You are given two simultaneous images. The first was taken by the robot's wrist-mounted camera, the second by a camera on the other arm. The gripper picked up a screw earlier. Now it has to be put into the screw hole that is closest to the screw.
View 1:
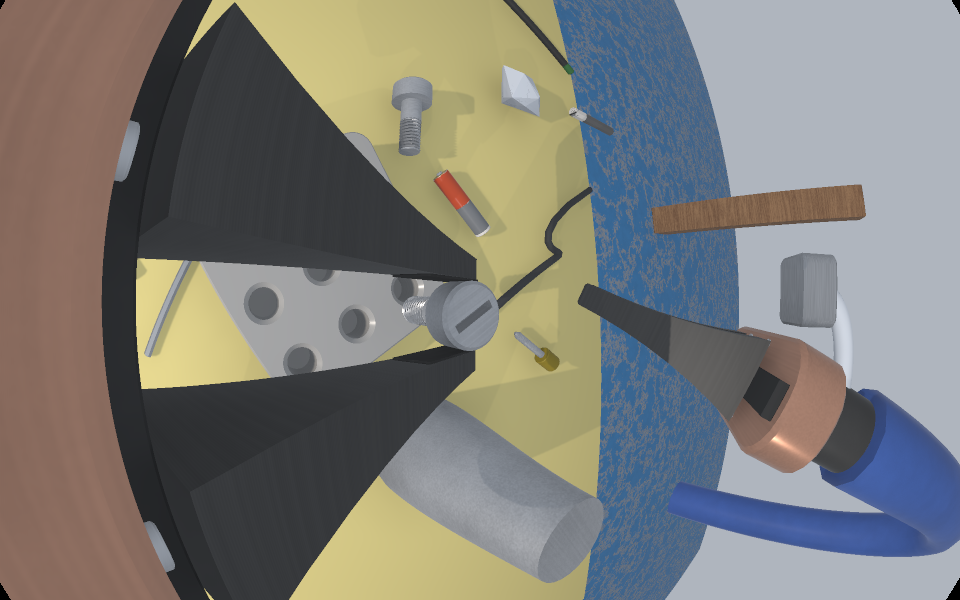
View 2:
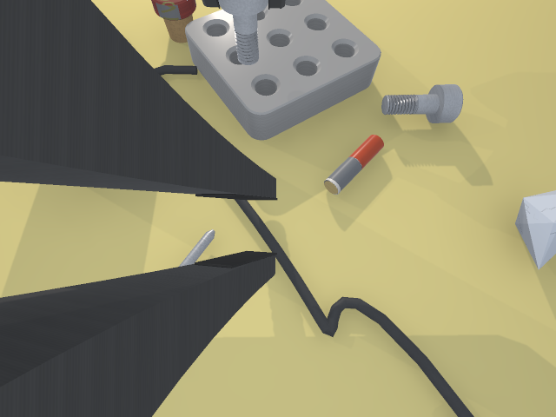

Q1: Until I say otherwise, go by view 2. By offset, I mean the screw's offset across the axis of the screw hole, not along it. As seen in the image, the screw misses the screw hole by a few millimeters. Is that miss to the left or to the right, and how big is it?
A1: To the left, 9.3 mm
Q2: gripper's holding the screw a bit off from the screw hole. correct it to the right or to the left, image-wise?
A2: to the right
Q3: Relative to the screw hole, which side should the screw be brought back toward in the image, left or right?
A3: Right
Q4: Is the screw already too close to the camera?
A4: No
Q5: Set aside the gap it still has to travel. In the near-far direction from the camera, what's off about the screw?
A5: It's too far from the camera.
